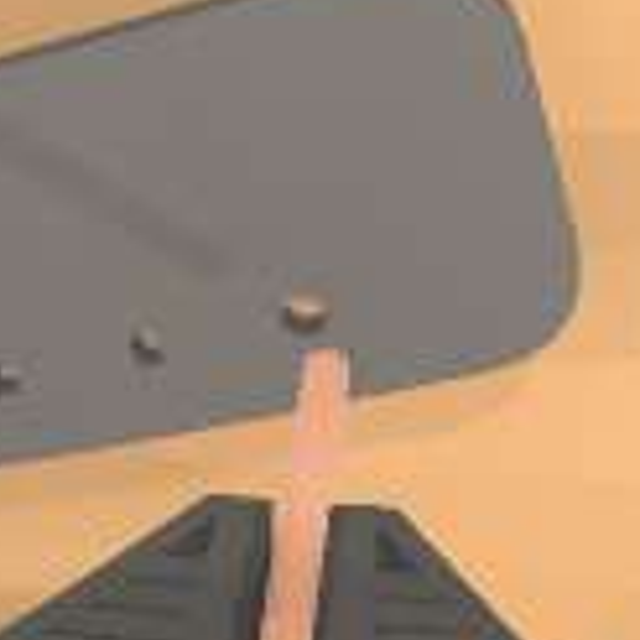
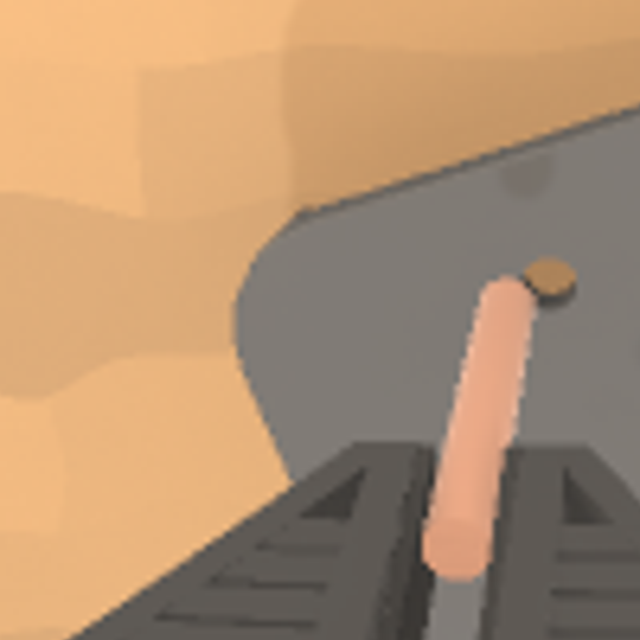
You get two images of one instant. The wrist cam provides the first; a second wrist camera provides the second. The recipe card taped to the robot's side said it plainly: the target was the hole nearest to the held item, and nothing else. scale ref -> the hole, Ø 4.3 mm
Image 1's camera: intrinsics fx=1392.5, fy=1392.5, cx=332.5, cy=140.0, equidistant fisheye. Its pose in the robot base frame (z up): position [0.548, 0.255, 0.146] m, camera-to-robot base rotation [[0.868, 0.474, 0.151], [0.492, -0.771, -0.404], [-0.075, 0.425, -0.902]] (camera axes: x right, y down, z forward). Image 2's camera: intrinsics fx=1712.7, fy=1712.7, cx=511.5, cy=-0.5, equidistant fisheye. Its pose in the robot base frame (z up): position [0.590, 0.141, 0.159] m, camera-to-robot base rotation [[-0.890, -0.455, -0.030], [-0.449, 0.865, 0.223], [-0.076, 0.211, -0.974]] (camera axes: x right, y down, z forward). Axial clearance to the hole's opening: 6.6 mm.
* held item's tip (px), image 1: (326, 368)
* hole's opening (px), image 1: (303, 317)
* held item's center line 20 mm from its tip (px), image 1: (307, 507)
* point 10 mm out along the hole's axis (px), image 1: (292, 378)
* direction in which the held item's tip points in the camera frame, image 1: [0.07, -0.40, 0.91]
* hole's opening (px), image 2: (549, 284)
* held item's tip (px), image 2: (507, 304)
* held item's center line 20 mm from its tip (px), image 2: (481, 431)
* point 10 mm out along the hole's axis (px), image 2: (541, 336)
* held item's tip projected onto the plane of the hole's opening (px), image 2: (513, 271)
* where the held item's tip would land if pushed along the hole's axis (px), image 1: (332, 329)

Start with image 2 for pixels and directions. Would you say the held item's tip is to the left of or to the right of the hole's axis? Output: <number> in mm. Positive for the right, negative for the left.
-3

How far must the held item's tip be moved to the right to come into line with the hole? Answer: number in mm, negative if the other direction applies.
+3

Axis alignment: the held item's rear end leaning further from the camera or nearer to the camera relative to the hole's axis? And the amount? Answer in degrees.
1° further
